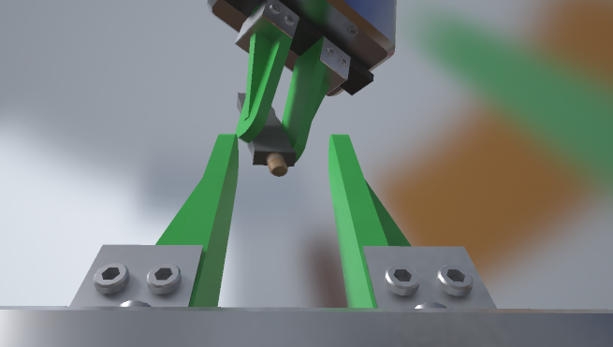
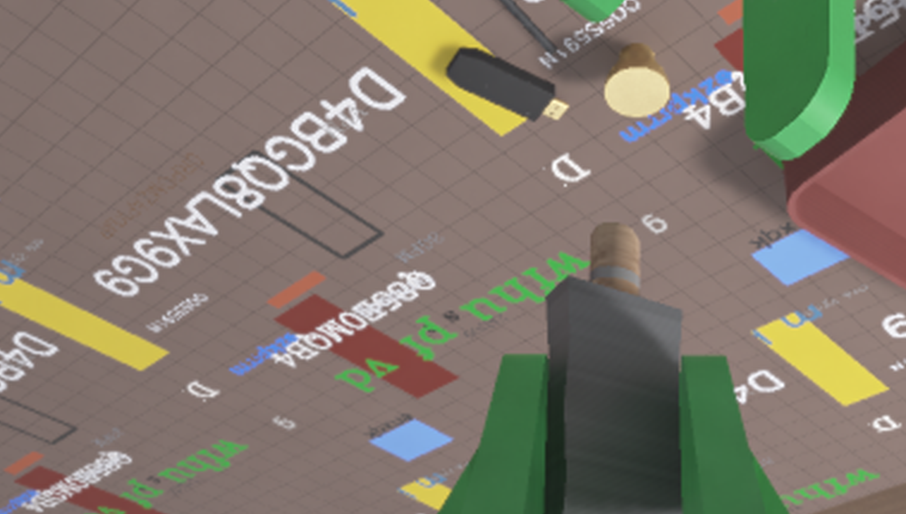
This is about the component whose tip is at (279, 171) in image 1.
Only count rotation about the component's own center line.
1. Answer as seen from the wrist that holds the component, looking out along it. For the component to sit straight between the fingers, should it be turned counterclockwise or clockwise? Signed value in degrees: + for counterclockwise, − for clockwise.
30
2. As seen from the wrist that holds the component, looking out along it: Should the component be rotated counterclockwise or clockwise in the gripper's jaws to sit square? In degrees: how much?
Counterclockwise, 30°
